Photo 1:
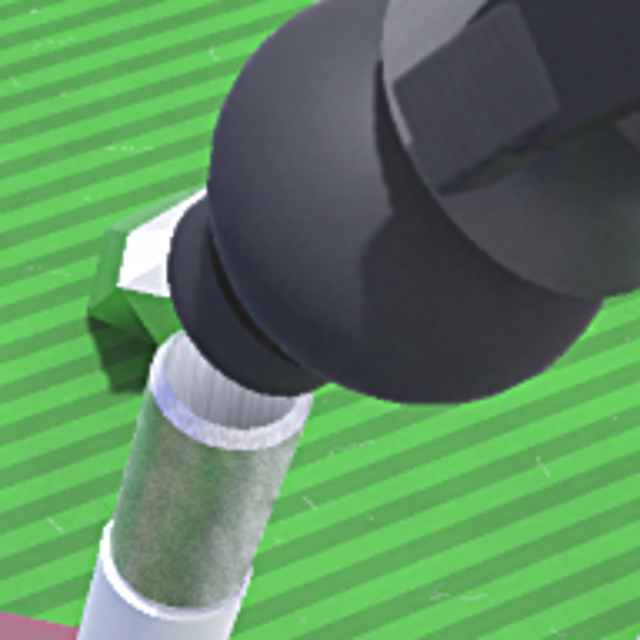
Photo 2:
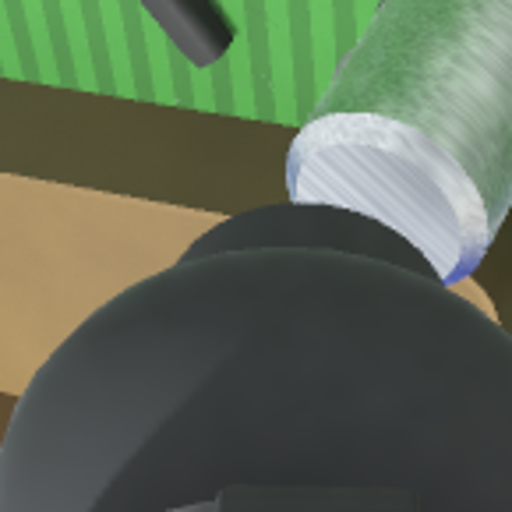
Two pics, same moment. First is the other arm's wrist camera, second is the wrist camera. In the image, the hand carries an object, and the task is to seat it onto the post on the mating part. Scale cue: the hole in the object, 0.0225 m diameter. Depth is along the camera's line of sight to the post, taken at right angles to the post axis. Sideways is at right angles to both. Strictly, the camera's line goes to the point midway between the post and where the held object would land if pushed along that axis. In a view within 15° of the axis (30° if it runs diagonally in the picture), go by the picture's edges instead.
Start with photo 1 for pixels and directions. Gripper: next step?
Swing the object's rear end 26 degrees left and 7 degrees to the far side, pivoting on its leading end. Then guide it straight on.
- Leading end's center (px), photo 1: (260, 292)
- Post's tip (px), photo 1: (234, 375)
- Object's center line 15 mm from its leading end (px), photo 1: (334, 245)
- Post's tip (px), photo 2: (377, 218)
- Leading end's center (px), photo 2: (306, 337)
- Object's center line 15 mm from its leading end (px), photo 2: (300, 433)
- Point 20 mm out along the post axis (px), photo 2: (294, 360)
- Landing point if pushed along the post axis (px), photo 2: (377, 218)
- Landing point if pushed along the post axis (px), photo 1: (234, 374)
